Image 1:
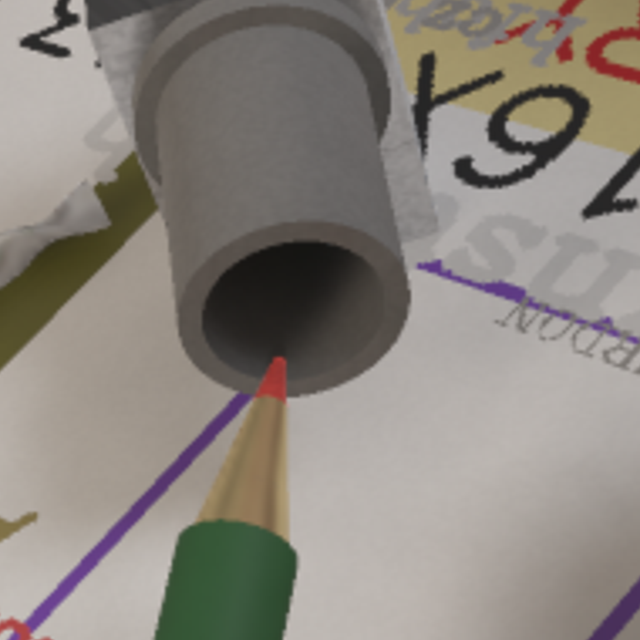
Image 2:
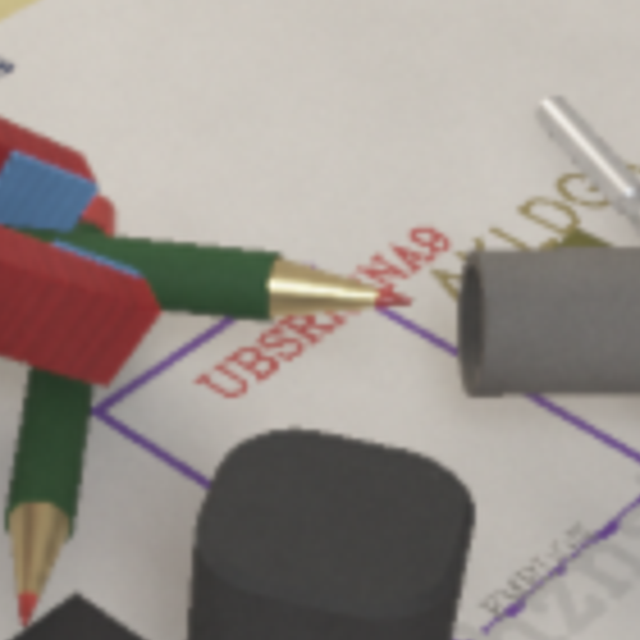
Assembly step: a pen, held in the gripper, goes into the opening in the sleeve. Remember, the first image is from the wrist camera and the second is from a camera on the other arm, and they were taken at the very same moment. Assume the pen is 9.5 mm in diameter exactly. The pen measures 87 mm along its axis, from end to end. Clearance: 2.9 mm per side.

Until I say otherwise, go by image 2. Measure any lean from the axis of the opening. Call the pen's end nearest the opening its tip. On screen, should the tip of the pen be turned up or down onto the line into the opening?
up
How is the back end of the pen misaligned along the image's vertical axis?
Tilted up
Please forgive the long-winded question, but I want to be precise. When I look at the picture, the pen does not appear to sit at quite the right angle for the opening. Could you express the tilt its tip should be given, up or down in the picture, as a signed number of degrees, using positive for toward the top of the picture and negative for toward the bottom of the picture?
+7°
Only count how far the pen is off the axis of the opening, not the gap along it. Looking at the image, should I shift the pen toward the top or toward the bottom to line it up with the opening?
Shift it toward the bottom of the image.
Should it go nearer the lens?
No
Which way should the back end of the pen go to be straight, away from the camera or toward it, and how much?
Toward the camera, 18 degrees.
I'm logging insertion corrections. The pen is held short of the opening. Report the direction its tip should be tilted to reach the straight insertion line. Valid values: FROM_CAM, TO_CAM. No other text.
FROM_CAM
